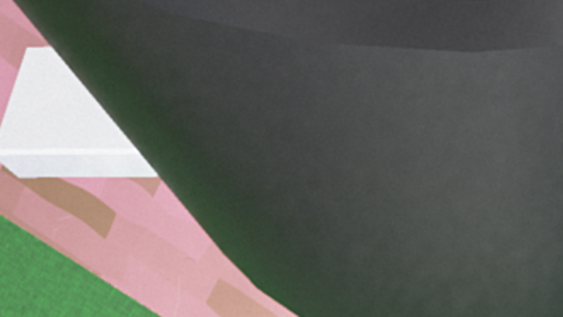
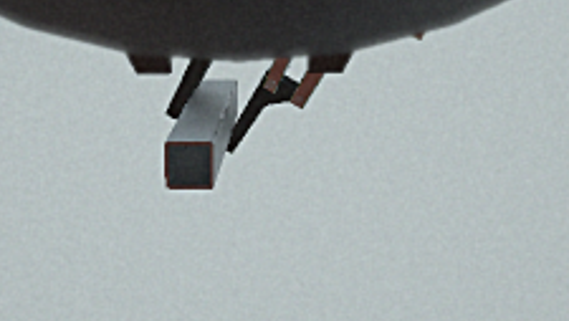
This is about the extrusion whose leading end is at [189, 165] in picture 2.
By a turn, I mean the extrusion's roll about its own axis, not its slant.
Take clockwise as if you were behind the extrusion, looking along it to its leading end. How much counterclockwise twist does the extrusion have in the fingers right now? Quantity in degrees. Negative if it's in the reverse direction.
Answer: -30
